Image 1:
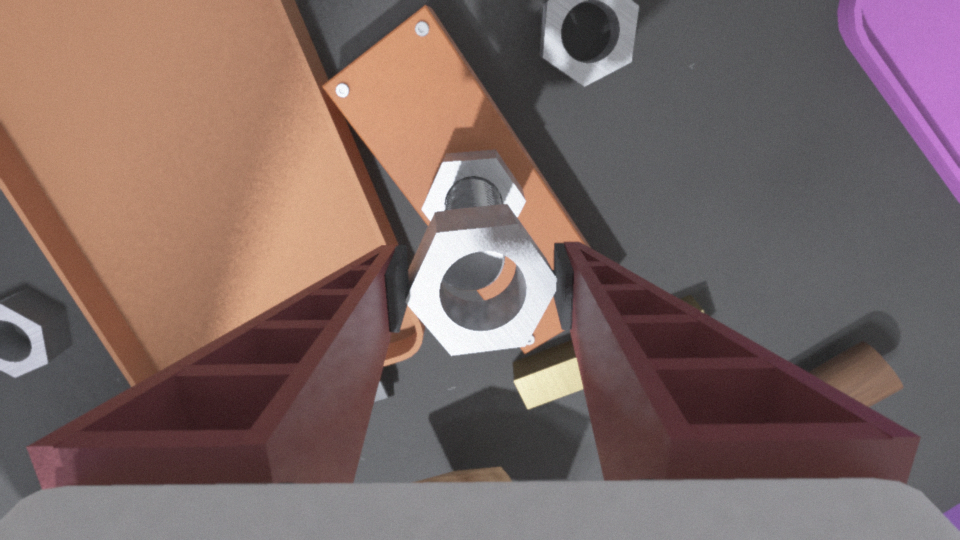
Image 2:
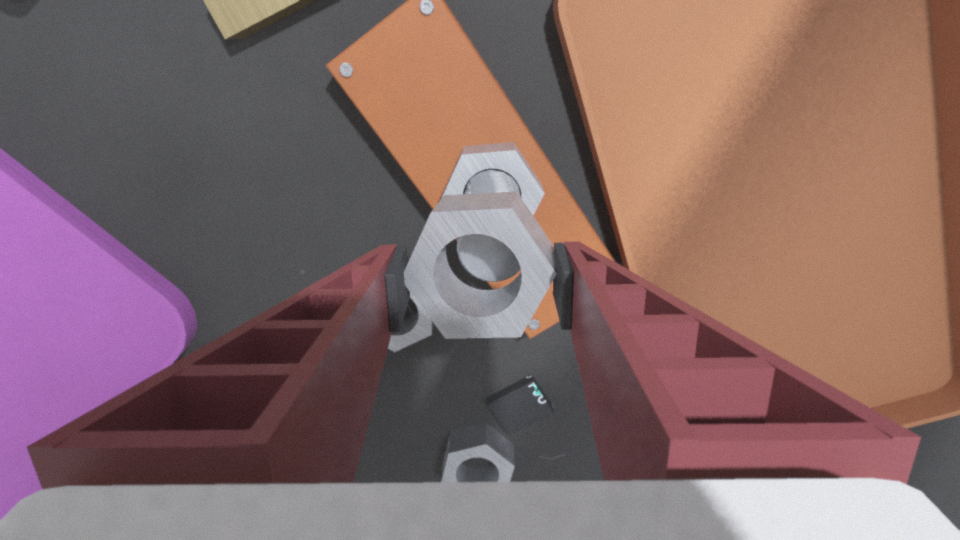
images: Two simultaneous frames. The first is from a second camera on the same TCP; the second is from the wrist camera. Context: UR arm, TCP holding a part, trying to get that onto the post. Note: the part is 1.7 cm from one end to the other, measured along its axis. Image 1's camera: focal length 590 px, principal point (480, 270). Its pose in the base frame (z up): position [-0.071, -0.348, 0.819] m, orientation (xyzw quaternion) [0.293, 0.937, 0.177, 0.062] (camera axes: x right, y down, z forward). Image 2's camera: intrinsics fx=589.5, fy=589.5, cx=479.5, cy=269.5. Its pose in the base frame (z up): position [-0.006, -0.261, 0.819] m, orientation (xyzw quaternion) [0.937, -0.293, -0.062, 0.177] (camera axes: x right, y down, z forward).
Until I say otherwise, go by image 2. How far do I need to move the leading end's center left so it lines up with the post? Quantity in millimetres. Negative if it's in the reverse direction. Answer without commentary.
-2.1
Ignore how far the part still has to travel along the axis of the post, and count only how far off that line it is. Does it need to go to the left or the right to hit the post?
right
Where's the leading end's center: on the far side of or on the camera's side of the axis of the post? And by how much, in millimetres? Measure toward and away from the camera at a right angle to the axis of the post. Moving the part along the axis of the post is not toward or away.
camera's side, 0.4 mm
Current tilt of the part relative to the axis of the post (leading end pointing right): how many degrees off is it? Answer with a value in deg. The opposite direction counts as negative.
6
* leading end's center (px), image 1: (476, 265)
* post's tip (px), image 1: (468, 259)
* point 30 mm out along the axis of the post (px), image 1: (464, 306)
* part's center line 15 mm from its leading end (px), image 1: (482, 288)
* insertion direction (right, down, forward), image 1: [0.01, -0.37, 0.93]
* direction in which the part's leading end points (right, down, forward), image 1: [-0.10, -0.38, 0.92]
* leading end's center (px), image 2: (485, 253)
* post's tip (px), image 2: (493, 249)
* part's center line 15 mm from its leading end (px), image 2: (478, 273)
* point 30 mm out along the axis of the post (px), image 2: (494, 295)
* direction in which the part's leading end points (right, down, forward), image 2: [0.12, -0.35, 0.93]
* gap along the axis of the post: 3.7 mm
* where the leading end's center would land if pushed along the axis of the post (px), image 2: (485, 248)
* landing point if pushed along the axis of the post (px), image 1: (476, 260)
